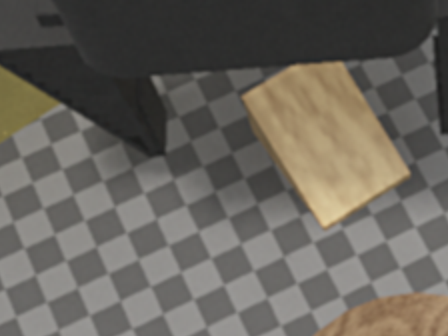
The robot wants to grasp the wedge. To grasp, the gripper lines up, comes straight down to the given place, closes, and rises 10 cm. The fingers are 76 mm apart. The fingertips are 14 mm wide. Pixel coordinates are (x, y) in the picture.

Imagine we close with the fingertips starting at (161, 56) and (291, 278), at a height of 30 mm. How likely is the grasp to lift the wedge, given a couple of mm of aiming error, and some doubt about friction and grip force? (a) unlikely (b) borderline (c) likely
a
